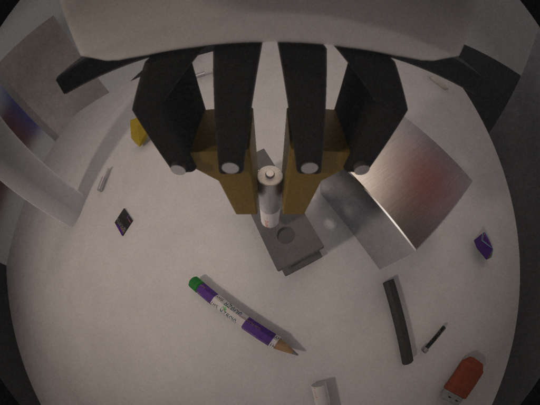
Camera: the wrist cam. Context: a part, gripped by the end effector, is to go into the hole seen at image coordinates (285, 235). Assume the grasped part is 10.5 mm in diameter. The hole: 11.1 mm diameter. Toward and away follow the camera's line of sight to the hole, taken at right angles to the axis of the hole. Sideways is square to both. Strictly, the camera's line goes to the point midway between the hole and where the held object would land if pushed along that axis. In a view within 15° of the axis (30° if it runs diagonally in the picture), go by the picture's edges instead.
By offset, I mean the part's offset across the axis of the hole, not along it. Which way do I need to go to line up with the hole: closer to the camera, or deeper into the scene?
Closer to the camera.
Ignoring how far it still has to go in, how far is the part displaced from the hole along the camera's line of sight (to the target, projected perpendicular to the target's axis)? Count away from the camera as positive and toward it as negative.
+10.2 mm
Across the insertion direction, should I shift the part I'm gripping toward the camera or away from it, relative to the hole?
I should shift it toward the camera.
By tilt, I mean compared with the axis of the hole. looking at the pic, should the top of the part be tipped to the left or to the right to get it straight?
left
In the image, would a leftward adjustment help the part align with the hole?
No
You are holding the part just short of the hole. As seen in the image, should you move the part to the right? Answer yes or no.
Yes
